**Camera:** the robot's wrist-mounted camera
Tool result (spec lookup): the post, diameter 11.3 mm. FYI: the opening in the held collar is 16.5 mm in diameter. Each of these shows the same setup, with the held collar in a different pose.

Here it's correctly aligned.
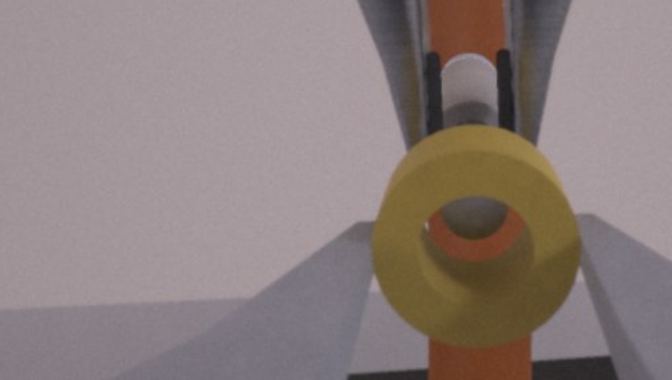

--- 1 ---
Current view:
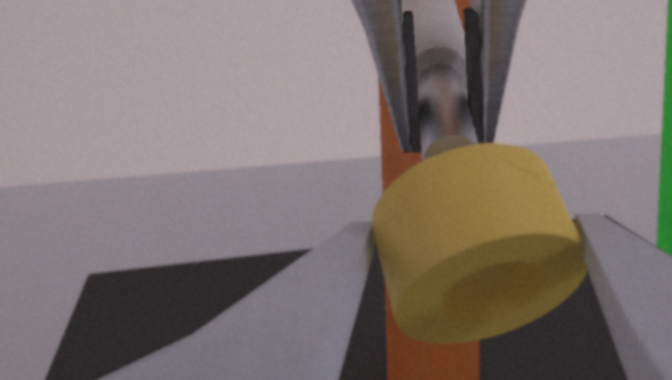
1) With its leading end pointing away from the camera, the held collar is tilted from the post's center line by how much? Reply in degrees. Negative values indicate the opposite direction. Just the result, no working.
-28
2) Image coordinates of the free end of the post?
[452, 161]
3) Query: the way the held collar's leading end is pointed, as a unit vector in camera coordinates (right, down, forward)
[-0.27, -0.72, 0.64]
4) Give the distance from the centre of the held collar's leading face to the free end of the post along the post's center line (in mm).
24.4

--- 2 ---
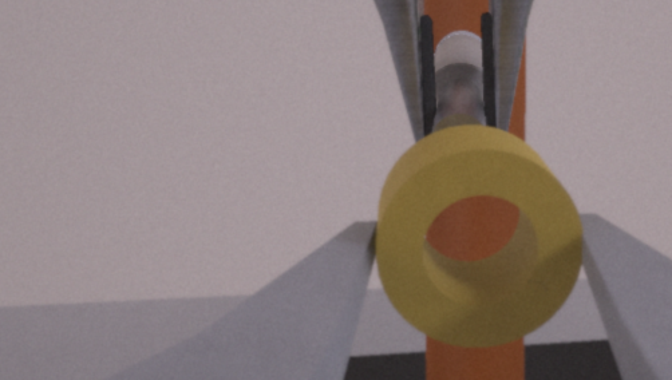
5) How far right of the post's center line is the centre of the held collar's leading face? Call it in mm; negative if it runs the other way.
1.8
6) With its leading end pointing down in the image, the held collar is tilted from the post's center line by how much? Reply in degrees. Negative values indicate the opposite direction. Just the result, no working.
0
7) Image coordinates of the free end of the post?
[459, 141]
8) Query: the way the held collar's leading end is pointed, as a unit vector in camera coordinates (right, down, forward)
[-0.07, -0.19, 0.98]
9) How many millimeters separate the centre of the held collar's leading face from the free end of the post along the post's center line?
Can't tell exactly when looking along the axis: roughly 25 to 41 mm. A side view would help.
